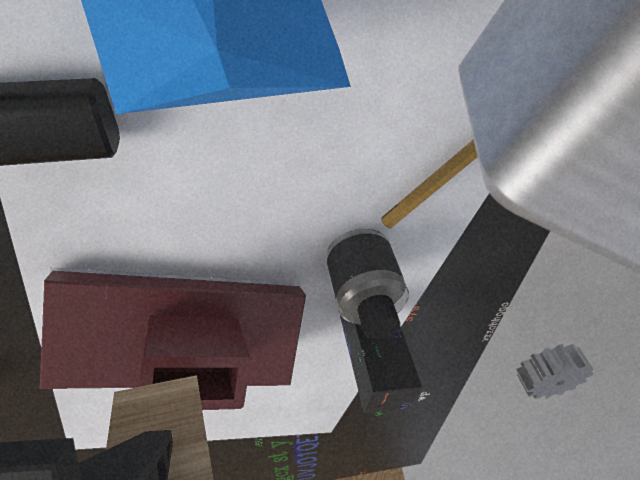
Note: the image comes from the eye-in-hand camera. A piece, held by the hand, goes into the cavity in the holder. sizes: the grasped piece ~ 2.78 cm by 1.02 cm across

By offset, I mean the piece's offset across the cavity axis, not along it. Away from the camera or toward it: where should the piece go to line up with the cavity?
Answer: Away from it

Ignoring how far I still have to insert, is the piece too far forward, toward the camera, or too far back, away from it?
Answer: It's too far forward.

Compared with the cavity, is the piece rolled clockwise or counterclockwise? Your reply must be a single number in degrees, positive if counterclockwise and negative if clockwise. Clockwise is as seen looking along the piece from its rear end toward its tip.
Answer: 11

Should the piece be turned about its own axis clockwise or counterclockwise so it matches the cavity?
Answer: Clockwise

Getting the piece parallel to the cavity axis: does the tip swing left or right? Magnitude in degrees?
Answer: Right, 3°

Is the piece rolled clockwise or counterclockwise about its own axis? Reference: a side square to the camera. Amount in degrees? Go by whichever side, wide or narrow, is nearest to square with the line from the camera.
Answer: Counterclockwise, 5°

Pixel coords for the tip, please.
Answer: [158, 395]

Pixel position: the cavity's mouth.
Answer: [195, 384]

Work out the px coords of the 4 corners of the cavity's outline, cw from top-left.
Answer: [154, 367], [238, 367], [234, 399], [150, 401]

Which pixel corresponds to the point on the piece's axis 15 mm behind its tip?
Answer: [158, 422]

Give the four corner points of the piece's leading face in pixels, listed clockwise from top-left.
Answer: [114, 391], [196, 375], [199, 399], [118, 416]

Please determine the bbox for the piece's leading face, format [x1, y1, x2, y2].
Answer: [114, 375, 199, 416]

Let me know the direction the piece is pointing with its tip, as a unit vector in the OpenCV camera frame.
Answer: [-0.34, -0.26, 0.90]

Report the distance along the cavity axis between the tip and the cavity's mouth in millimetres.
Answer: 11 mm

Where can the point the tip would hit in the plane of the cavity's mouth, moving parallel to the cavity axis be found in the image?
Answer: [159, 379]

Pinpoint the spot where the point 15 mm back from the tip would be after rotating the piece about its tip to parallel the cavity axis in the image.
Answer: [156, 421]
